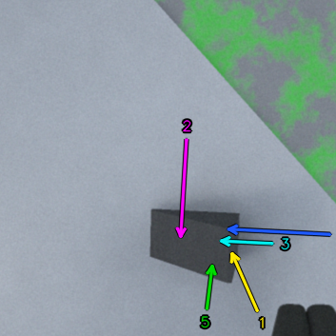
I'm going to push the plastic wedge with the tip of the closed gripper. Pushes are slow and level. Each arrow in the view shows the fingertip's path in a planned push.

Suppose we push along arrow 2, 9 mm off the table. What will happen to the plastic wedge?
It slides, and turns counterclockwise by about 30° (seen from above).
